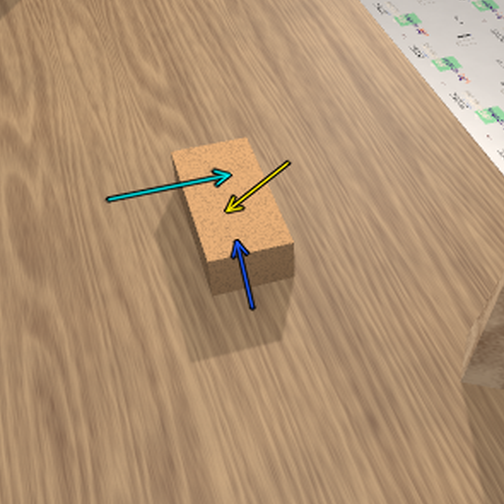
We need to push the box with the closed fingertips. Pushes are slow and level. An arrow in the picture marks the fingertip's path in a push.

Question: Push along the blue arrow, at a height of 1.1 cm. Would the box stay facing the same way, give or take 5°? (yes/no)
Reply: yes
